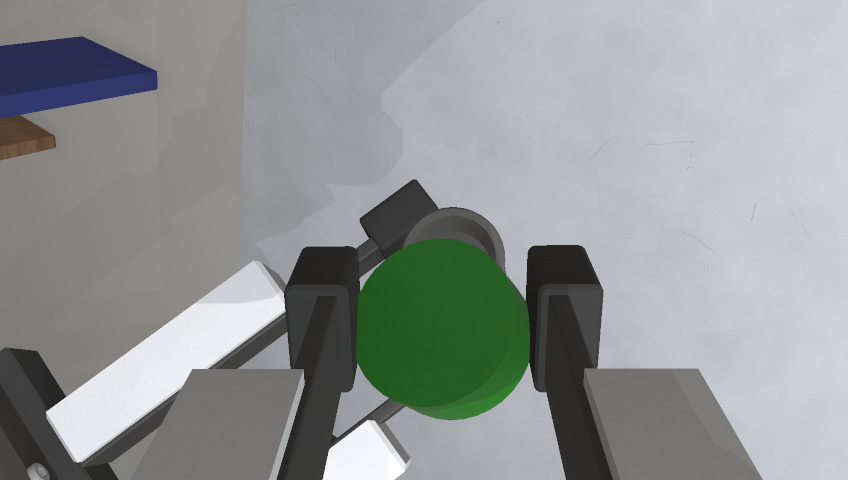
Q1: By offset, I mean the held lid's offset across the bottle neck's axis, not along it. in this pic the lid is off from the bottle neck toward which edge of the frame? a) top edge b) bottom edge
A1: b
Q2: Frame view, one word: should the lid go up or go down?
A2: up
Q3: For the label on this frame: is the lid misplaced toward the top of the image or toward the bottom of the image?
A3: Bottom
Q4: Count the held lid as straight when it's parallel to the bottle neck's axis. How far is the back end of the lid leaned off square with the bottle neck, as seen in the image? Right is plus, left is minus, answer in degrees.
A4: -19°
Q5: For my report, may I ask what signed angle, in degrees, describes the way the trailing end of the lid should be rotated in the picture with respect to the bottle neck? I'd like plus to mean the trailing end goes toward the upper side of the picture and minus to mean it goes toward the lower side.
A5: -10°
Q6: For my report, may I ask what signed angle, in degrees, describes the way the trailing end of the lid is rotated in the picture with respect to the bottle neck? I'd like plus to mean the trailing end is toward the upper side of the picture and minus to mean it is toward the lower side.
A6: +10°
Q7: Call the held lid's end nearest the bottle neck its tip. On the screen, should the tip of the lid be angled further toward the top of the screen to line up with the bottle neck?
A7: Yes
